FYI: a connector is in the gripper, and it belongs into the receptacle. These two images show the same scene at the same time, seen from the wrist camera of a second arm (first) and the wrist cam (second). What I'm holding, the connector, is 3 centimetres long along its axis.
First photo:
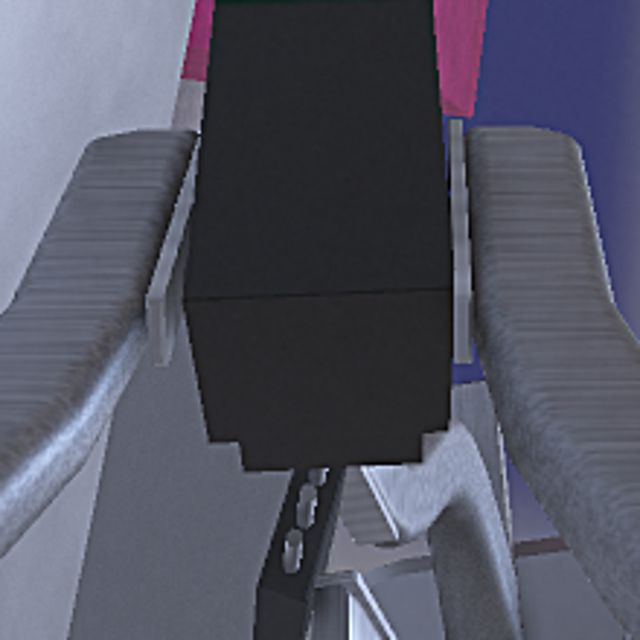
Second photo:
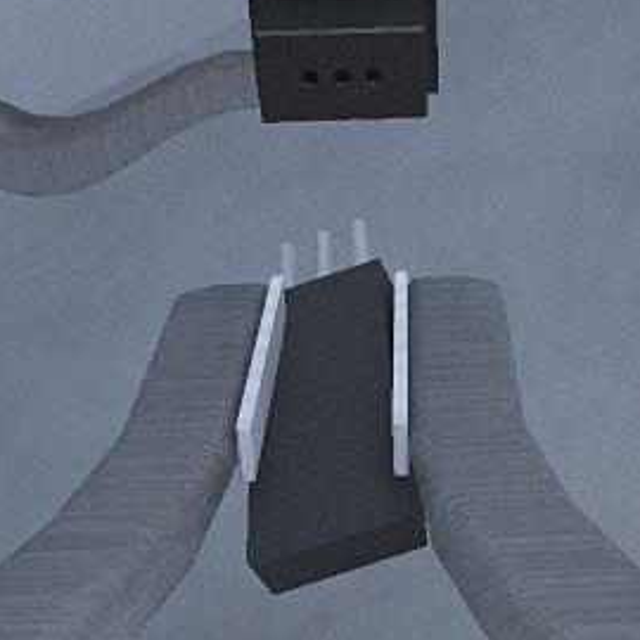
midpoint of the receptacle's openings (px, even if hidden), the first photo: (334, 334)
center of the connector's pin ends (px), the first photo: (308, 492)
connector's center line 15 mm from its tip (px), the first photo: (300, 551)
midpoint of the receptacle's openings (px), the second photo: (342, 77)
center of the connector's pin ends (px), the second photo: (322, 236)
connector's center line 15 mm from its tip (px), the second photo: (329, 374)
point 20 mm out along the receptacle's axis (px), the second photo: (331, 190)
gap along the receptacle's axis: 22.9 mm
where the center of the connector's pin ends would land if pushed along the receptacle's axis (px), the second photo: (336, 99)
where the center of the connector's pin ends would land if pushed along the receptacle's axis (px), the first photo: (294, 347)
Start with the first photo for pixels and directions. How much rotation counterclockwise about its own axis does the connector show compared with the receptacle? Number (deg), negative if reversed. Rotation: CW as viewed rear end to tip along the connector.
18
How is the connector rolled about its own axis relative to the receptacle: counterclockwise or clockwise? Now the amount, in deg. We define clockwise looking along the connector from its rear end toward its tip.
18 deg counterclockwise
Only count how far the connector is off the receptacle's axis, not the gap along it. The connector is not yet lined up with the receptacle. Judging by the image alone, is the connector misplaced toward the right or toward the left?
Toward the left
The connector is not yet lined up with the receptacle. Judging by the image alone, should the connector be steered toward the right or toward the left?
Toward the right
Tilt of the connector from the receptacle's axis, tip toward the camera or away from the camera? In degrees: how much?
6 deg toward
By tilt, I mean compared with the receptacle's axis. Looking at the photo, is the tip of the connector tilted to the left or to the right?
To the right.
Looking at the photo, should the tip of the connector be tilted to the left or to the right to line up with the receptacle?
To the left.
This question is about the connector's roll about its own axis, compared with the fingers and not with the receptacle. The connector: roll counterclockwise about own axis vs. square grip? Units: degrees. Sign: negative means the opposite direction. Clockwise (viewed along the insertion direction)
17
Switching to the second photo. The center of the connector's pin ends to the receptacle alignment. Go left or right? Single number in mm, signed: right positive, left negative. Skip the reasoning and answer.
0.4
